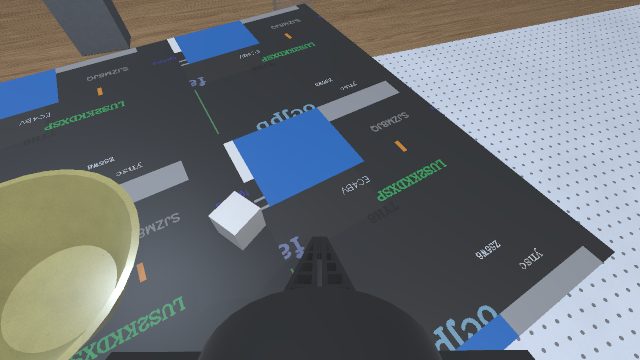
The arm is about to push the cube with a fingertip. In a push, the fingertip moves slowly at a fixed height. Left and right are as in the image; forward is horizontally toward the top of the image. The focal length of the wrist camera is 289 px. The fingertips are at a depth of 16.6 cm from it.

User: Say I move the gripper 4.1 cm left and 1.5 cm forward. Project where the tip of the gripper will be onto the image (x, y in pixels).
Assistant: (251, 217)

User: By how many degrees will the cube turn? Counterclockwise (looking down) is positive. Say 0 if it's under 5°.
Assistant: 21
